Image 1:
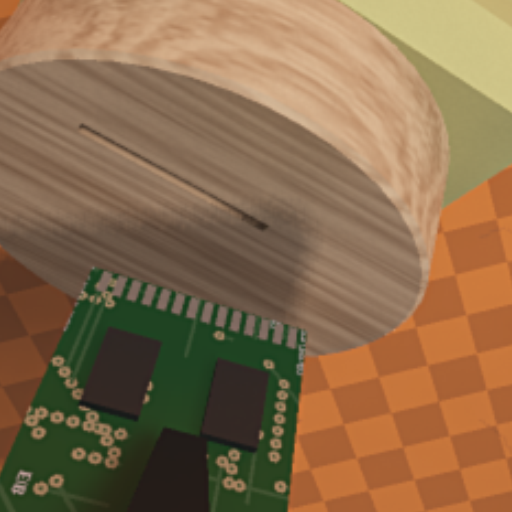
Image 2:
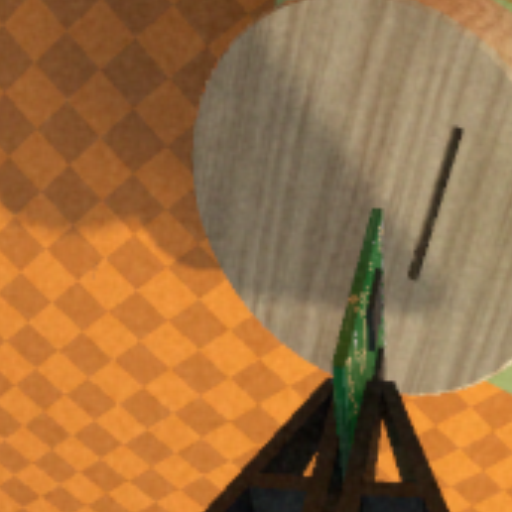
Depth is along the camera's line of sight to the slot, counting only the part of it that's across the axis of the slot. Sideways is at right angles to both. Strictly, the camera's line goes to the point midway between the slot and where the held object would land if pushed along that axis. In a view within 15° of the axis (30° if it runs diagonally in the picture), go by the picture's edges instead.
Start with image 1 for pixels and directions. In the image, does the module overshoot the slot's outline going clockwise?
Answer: No.
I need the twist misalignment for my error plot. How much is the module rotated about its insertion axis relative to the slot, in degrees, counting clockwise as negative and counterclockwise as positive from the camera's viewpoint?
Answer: 14.1°
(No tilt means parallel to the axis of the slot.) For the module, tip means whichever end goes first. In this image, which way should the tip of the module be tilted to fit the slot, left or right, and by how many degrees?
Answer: Right, 3.6 degrees
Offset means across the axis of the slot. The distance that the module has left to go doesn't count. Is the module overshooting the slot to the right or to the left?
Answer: right
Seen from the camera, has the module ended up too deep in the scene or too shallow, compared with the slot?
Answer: Too deep
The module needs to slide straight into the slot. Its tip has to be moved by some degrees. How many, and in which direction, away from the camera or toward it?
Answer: 20.8 degrees, toward the camera.
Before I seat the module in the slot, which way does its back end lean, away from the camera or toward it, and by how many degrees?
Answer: Toward the camera, by 20.8 degrees.
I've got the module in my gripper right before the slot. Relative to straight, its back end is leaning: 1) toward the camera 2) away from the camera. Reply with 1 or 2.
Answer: 1
